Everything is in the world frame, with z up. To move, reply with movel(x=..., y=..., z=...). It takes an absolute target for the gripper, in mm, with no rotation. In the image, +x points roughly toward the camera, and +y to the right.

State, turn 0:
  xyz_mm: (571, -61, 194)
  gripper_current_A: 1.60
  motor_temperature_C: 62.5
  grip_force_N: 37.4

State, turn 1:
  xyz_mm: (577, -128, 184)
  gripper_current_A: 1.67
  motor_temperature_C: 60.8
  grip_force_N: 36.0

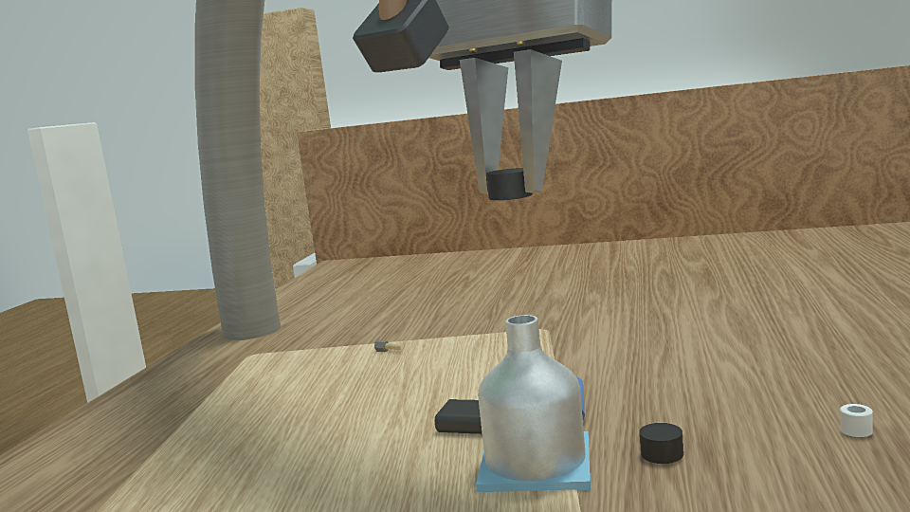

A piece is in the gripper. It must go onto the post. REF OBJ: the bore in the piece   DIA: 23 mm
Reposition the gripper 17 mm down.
movel(x=577, y=-128, z=167)
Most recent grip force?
36.0 N
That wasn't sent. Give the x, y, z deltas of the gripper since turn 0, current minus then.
(6, -67, -10)
